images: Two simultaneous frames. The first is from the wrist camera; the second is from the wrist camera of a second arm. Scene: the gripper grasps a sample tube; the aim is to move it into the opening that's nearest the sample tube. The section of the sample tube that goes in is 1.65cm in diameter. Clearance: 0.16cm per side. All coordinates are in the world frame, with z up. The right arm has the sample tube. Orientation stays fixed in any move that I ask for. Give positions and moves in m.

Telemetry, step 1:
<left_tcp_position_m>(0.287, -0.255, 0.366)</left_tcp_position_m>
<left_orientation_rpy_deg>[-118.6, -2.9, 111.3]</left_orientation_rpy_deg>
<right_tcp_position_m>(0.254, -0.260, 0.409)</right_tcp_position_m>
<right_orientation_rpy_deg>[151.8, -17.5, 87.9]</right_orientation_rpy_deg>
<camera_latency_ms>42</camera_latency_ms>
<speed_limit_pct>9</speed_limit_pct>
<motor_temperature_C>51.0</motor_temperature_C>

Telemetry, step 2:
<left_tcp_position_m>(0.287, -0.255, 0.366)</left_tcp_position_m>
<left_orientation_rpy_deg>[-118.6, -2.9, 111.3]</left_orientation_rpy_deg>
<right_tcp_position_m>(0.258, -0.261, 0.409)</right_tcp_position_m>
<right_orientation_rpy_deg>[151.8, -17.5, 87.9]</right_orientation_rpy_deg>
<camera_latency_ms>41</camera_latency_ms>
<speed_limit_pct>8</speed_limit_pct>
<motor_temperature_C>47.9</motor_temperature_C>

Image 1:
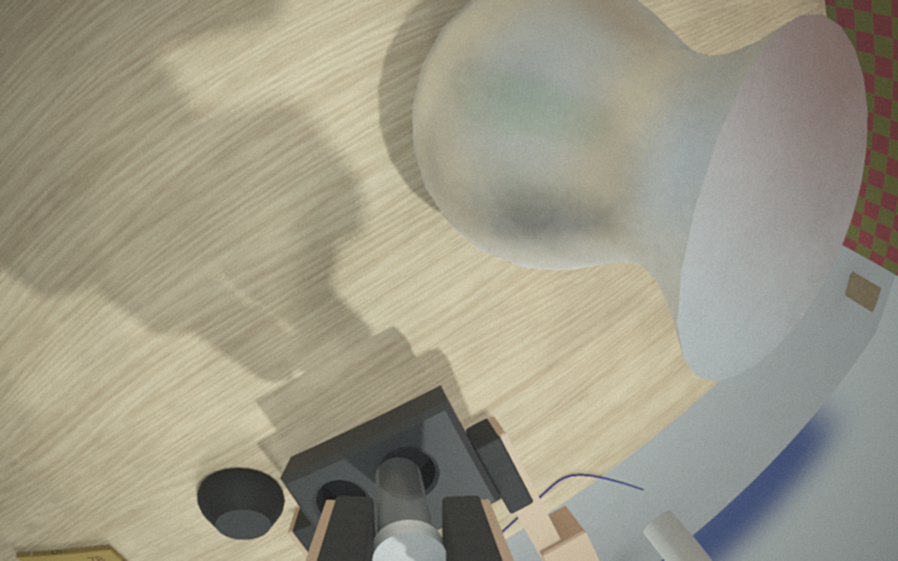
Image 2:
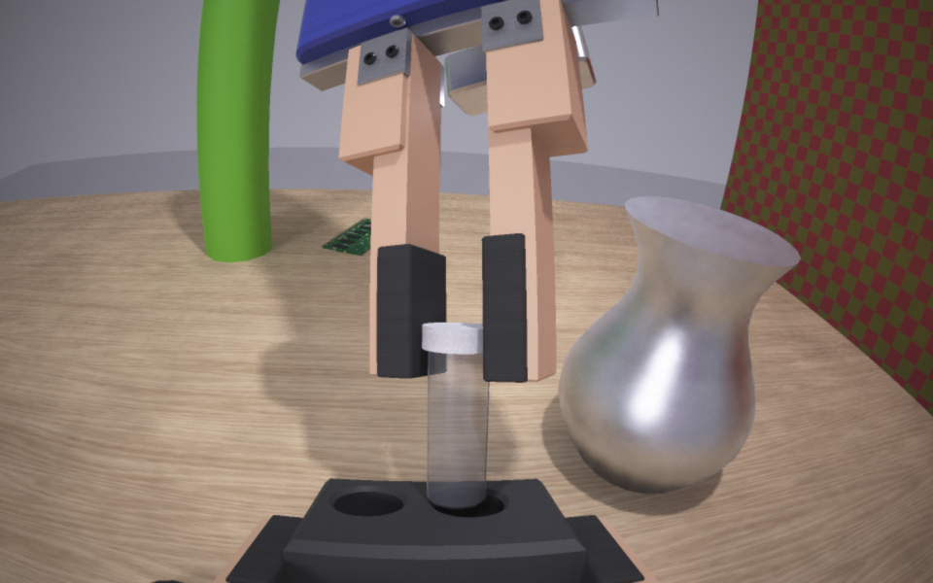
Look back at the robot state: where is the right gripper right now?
(0.258, -0.261, 0.409)
